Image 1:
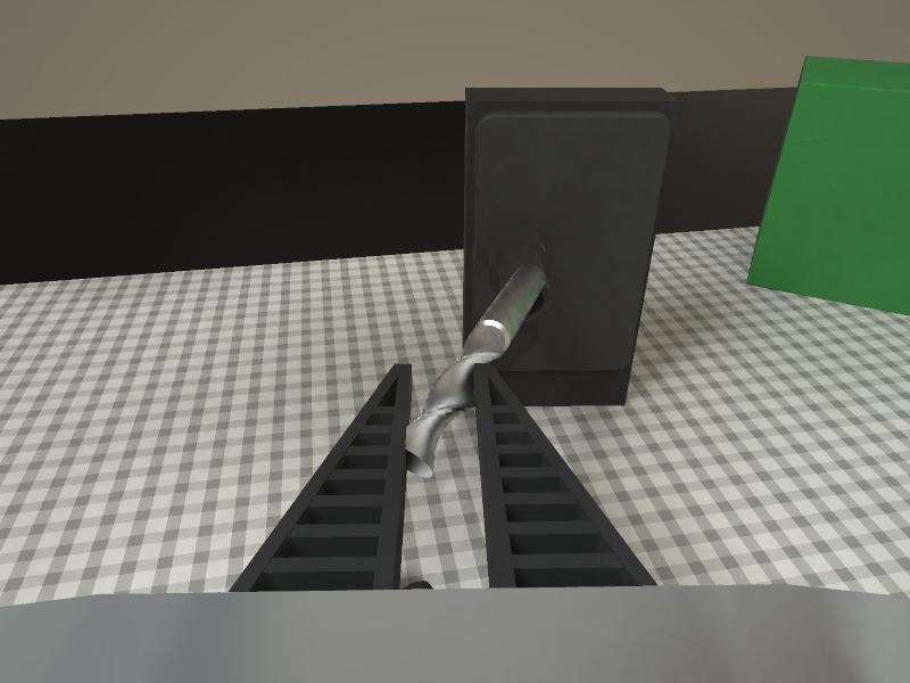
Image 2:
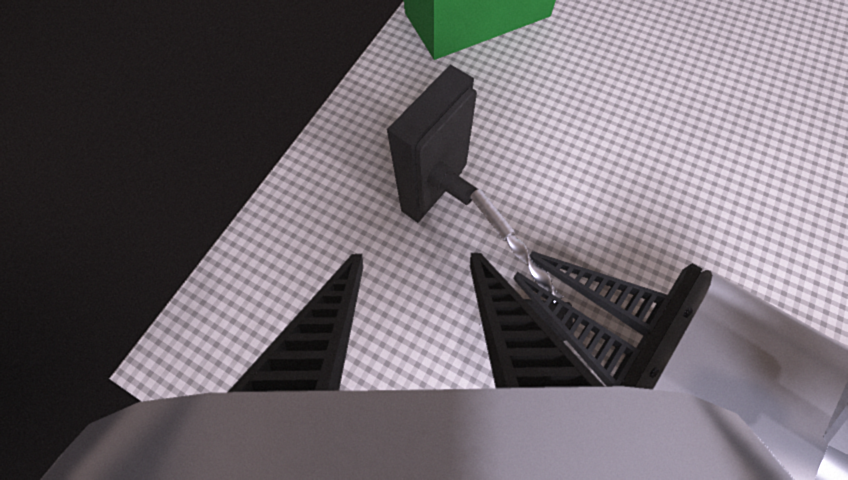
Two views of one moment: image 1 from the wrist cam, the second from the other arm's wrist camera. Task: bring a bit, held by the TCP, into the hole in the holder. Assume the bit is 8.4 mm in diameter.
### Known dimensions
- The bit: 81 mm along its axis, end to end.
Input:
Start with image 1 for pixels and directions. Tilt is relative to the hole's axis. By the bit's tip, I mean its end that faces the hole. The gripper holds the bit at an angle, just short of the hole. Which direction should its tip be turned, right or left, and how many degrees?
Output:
Left, 18 degrees
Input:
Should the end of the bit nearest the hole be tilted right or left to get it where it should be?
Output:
left
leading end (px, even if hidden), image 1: (529, 278)
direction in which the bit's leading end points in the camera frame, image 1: [0.33, -0.44, 0.84]
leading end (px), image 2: (475, 192)
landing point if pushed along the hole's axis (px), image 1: (529, 276)
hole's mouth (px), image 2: (472, 197)
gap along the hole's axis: 1 mm
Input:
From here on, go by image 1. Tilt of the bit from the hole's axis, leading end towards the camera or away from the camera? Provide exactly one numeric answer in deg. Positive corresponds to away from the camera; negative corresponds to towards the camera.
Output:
10
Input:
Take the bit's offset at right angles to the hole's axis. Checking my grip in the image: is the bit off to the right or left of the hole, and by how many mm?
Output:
Right, 2 mm
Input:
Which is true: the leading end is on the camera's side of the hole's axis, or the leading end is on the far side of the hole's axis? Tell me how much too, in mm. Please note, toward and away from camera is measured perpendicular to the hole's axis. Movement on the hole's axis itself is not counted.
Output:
camera's side, 7 mm
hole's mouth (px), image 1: (527, 300)
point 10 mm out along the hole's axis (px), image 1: (532, 320)
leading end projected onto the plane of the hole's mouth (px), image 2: (473, 191)
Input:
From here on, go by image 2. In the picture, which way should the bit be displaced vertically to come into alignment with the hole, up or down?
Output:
Down
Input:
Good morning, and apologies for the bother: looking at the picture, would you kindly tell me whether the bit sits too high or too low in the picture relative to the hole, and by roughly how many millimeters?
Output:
Too high, by 3 mm
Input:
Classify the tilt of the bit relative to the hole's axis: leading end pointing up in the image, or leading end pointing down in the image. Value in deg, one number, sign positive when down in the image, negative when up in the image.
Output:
-16
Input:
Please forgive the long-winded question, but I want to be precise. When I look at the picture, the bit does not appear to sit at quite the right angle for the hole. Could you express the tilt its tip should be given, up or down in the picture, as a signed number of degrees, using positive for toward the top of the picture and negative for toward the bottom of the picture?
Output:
-16°
